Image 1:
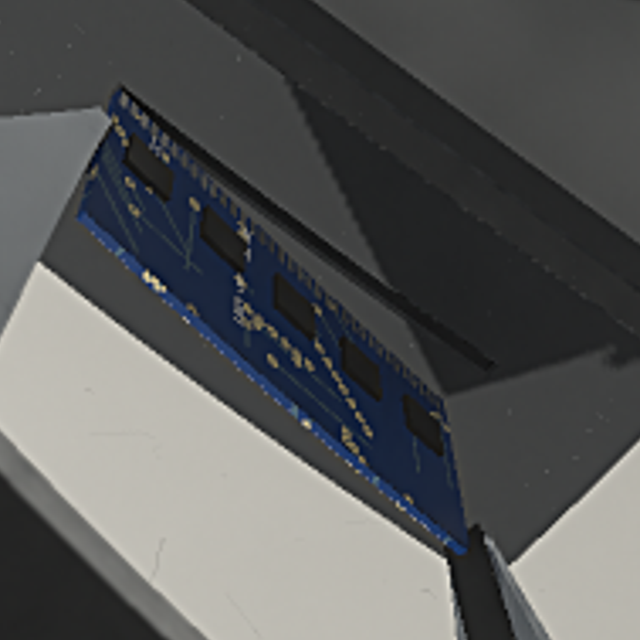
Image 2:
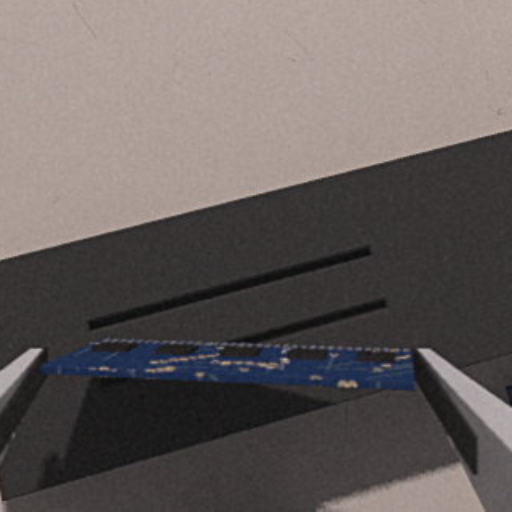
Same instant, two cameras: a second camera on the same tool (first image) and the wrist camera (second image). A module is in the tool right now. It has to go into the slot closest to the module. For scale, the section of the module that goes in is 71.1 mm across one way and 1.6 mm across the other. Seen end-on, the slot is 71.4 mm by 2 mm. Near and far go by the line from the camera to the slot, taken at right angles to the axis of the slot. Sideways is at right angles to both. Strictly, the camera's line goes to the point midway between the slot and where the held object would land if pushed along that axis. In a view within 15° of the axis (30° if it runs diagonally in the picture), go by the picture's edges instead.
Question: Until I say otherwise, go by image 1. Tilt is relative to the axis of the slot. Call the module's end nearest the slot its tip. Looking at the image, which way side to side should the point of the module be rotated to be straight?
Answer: Right

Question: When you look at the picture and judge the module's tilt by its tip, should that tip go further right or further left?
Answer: The tip should go further right.

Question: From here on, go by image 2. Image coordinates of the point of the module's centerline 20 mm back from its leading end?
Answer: x=232, y=363

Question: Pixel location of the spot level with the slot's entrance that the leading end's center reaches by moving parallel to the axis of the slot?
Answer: x=246, y=343

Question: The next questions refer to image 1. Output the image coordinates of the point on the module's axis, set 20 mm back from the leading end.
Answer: x=289, y=341

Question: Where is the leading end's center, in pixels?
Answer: x=288, y=261

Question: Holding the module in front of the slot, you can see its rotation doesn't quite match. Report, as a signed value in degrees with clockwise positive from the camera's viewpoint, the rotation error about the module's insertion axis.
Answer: +15 degrees

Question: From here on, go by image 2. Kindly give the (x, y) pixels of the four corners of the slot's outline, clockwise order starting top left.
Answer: x=103, y=377, x=381, y=301, x=383, y=309, x=105, y=386

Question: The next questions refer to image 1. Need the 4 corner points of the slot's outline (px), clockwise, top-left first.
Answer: x=126, y=91, x=488, y=361, x=480, y=370, x=119, y=100

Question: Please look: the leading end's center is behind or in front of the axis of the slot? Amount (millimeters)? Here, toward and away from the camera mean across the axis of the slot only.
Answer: 0 mm

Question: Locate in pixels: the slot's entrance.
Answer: x=303, y=234

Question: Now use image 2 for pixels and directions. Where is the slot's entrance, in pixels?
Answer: x=246, y=342

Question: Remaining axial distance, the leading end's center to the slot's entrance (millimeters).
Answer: 11 mm

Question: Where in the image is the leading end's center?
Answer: x=250, y=347

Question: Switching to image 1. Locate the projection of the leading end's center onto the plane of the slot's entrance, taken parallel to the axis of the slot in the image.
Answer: x=304, y=233

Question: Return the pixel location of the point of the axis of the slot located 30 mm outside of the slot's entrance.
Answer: x=253, y=318

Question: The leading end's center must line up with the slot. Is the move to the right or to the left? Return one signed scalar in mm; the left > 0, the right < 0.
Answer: 0

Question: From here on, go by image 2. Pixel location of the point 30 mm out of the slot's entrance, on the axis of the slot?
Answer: x=258, y=354
